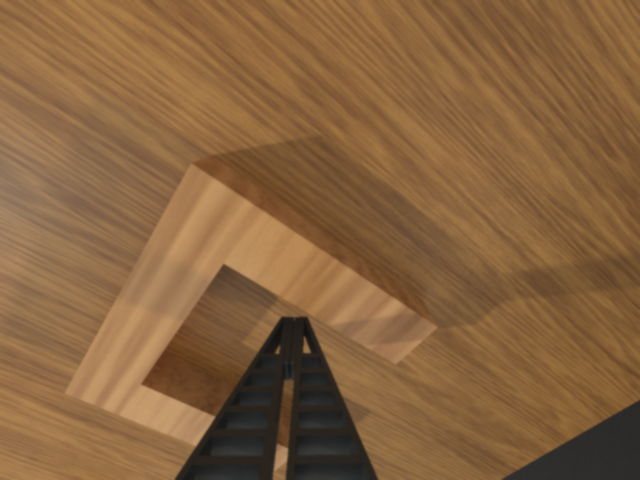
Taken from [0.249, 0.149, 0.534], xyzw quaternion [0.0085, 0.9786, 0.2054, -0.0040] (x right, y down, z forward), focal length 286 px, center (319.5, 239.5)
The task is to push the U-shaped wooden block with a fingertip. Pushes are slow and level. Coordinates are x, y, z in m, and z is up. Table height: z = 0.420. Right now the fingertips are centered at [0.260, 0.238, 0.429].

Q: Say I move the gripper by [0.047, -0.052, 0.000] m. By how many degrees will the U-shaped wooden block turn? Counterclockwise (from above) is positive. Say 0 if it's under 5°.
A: 17

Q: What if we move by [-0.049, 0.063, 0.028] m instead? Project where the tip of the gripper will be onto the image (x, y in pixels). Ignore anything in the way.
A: [403, 472]

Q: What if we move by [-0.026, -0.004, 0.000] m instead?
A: [351, 316]
